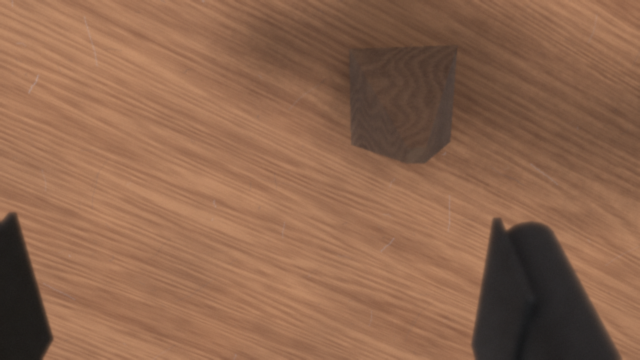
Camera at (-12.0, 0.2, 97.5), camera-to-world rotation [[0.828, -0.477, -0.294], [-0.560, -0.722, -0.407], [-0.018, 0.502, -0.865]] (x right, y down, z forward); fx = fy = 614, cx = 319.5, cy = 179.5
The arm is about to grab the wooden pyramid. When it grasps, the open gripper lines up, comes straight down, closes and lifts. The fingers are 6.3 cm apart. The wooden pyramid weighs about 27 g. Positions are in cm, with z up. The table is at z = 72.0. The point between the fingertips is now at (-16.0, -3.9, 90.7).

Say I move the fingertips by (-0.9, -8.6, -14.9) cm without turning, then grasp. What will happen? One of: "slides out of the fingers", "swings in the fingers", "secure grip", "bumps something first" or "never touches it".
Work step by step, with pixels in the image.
Open fingertips: (328, 194) and (481, 196)
Their height above the table: 3.9 cm
Way in: clear.
Between the pads: nothing. They close 0.6 cm to the side of it.
Answer: never touches it
